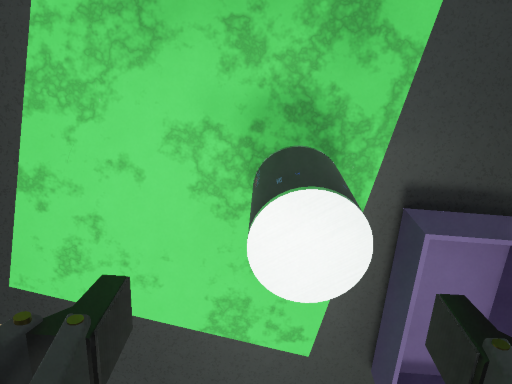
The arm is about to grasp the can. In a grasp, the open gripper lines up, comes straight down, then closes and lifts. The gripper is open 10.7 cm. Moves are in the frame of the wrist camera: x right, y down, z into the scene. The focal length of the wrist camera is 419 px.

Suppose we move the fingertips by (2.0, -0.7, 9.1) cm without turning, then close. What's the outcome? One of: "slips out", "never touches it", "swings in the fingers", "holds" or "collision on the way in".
never touches it
